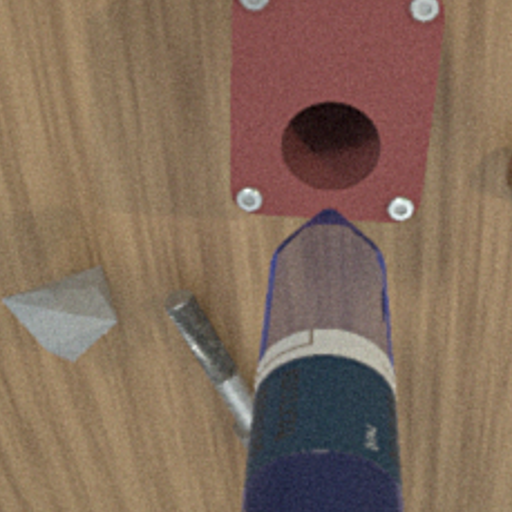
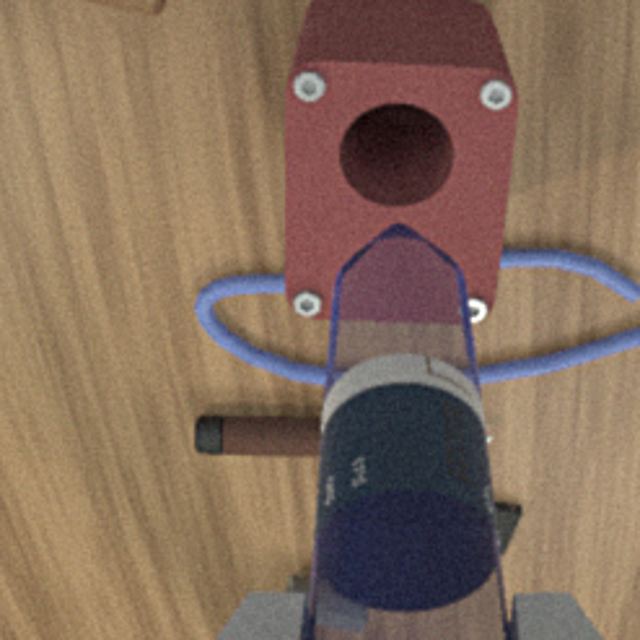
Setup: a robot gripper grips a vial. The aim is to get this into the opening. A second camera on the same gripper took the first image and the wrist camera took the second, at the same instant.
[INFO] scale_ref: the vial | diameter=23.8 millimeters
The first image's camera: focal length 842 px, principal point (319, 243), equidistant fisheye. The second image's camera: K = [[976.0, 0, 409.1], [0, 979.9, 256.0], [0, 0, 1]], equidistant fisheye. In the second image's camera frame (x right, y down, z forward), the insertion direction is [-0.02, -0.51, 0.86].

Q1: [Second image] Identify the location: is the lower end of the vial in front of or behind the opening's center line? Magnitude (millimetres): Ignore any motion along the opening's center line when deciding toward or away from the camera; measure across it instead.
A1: 0 mm

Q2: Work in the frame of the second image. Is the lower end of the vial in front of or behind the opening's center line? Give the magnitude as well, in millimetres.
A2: 0 mm

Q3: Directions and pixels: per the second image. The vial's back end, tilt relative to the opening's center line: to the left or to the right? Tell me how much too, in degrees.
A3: 0°

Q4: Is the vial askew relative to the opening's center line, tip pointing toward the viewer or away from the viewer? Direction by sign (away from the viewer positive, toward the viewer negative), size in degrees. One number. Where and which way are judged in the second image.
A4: 0

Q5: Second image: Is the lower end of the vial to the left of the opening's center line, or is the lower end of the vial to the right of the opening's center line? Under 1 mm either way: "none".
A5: none
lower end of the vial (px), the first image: (329, 219)
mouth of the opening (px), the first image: (331, 147)
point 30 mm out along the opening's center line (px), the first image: (329, 204)
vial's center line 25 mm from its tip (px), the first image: (327, 284)
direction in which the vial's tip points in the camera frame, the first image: [0.02, -0.54, 0.84]
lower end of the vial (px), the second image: (398, 236)
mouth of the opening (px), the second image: (396, 156)
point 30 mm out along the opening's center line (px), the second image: (398, 220)
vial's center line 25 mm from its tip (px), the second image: (400, 308)
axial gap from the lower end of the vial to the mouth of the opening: 37 mm
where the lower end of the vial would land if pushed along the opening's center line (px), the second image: (397, 156)
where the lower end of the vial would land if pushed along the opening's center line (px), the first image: (330, 147)
